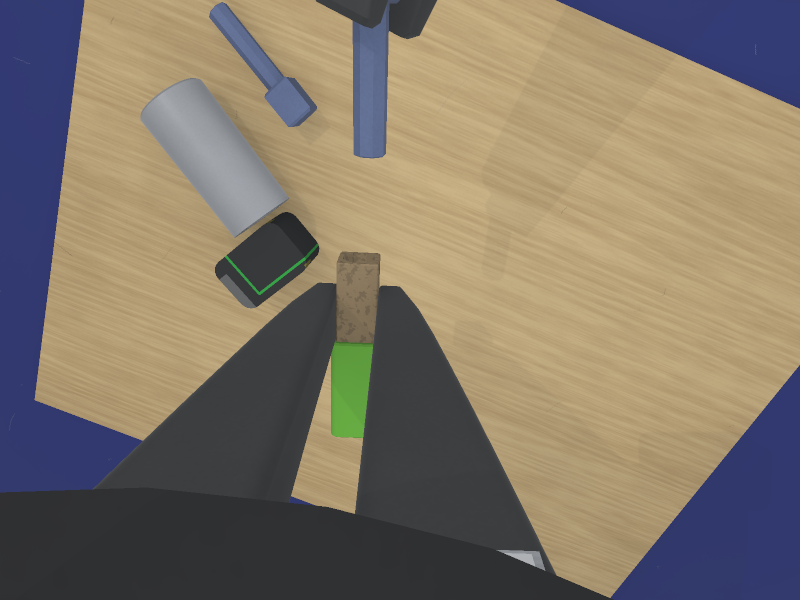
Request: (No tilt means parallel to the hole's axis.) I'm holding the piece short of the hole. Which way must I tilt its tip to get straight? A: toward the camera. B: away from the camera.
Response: A
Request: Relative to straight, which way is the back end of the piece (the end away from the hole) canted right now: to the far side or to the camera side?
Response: Camera side
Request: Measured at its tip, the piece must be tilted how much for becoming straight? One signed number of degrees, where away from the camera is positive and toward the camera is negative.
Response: -5°
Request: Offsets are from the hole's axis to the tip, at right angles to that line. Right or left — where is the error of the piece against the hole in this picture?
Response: Right
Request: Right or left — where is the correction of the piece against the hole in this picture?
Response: Left
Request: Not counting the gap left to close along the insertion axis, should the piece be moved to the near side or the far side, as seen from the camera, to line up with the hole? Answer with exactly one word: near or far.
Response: far
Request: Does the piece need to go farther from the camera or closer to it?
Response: Farther from the camera, by 4.1 mm.
